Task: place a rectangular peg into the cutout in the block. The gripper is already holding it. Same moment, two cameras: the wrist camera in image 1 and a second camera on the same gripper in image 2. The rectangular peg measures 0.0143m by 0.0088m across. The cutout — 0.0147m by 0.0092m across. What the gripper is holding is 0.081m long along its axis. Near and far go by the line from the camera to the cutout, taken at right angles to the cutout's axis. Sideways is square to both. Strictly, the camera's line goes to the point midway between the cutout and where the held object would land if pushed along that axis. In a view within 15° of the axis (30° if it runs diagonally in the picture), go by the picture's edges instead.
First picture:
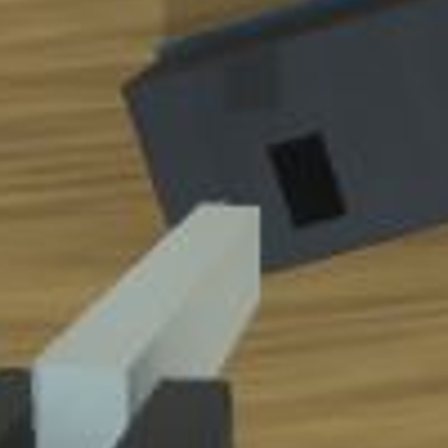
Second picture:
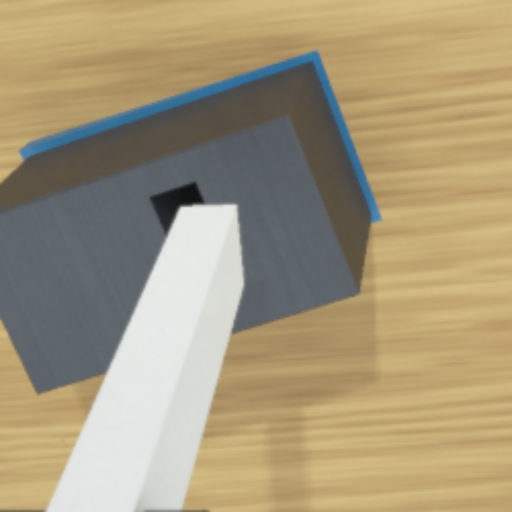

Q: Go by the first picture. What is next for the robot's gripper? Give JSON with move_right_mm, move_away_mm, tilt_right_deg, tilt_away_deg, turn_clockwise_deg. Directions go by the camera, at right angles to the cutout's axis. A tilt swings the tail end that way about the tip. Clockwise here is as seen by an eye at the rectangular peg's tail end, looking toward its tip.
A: {"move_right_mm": 6.6, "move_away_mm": -9.0, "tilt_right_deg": 3, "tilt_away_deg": 3, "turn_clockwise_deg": -17}
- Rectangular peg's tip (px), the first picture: x=230, y=252
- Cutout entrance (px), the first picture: x=307, y=181
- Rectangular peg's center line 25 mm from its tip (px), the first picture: x=198, y=293
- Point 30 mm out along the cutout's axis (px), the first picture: x=289, y=230
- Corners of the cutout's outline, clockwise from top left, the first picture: x=266, y=146, x=320, y=131, x=348, y=214, x=294, y=230
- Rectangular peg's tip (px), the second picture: x=212, y=245
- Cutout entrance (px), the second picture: x=187, y=224
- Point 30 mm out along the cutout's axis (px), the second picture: x=144, y=301
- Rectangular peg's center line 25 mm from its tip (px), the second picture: x=182, y=331
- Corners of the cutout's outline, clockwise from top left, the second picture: x=148, y=196, x=195, y=181, x=225, y=252, x=179, y=267
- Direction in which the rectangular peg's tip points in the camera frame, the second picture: [0.00, -0.32, 0.95]
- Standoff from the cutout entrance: 22.4 mm
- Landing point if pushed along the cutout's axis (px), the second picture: x=237, y=194
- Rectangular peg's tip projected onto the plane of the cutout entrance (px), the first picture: x=249, y=213
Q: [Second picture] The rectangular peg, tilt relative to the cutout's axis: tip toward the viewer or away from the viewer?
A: Toward
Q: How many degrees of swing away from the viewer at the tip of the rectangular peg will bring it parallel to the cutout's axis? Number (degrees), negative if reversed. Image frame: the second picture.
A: 3
